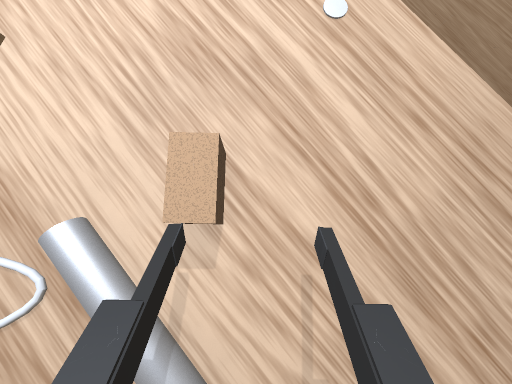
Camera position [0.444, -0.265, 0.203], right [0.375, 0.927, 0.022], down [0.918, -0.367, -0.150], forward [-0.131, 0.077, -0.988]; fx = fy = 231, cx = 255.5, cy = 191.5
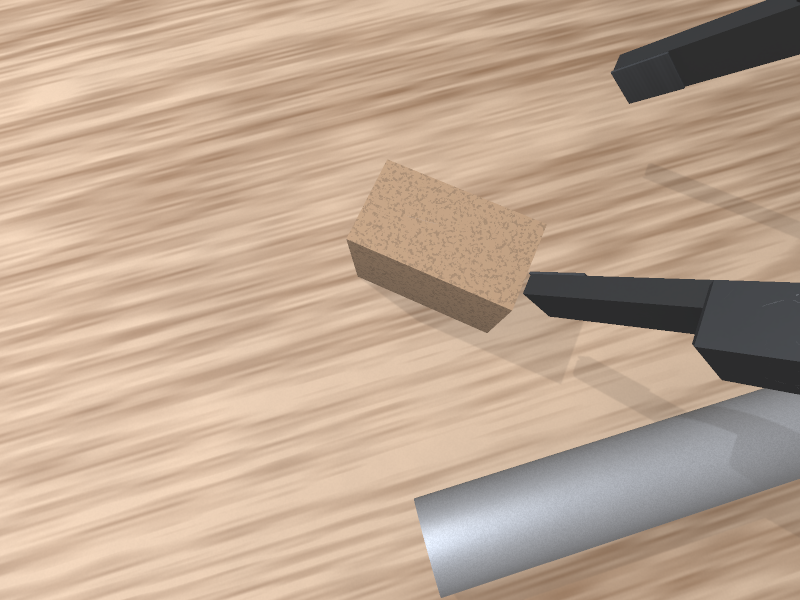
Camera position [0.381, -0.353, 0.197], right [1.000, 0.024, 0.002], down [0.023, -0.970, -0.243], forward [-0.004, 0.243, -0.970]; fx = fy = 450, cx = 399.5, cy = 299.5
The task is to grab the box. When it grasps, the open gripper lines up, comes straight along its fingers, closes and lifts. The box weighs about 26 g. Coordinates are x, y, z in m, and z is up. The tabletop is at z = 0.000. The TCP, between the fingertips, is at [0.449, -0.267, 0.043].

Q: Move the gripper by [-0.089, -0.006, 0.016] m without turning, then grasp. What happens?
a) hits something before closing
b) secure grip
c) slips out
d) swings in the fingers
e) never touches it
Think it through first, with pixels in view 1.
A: Open fingertips: [122, 109] and [258, 113]
Their height above the table: 0.059 m
Way in: clear.
Between the pads: nothing. They close 0.012 m to the side of it.
Answer: e

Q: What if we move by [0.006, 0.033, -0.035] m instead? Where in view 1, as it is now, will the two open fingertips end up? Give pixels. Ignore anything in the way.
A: [236, 224] and [342, 226]

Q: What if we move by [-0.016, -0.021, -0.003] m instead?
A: [148, 222] and [277, 225]
